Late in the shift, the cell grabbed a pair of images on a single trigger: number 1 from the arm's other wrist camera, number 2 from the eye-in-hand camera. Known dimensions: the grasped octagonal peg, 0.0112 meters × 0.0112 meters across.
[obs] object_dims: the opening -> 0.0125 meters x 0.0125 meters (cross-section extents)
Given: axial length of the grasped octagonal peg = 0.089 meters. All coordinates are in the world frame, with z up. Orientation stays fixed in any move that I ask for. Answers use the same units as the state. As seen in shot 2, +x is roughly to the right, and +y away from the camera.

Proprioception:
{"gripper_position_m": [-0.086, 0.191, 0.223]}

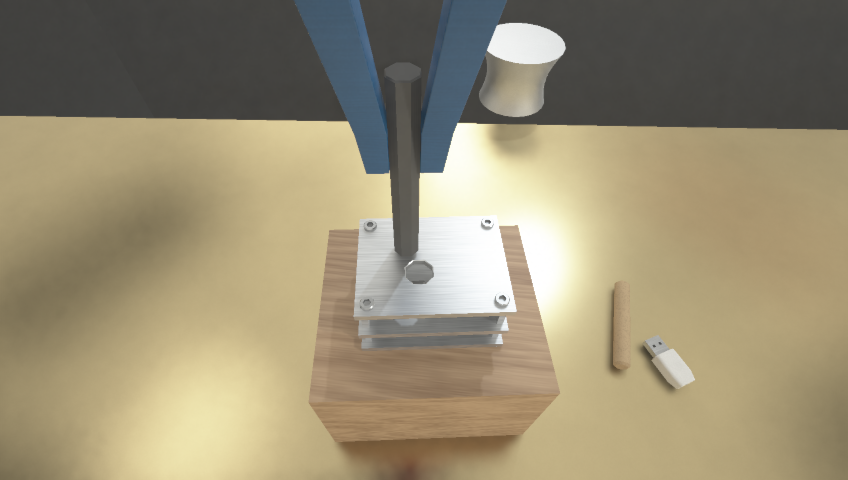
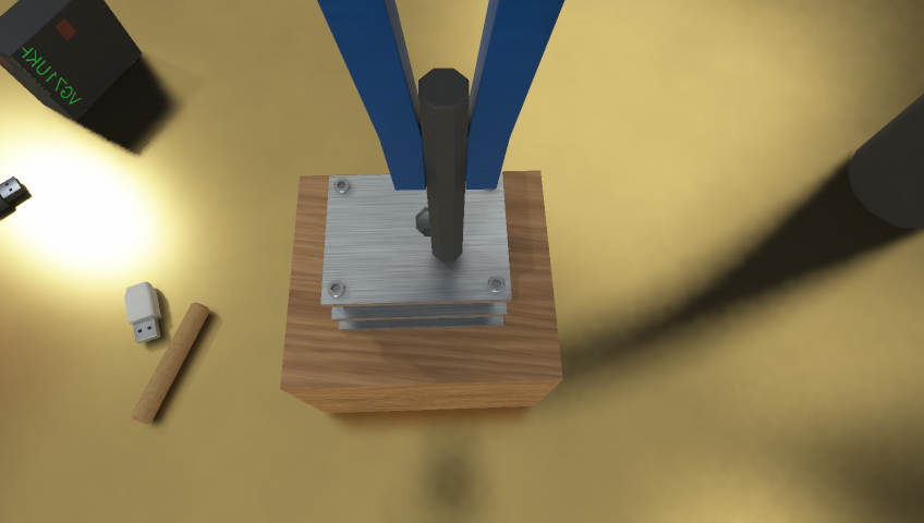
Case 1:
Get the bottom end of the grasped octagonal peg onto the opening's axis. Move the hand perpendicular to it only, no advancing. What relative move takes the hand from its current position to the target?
[-0.006, 0.013, 0.000]
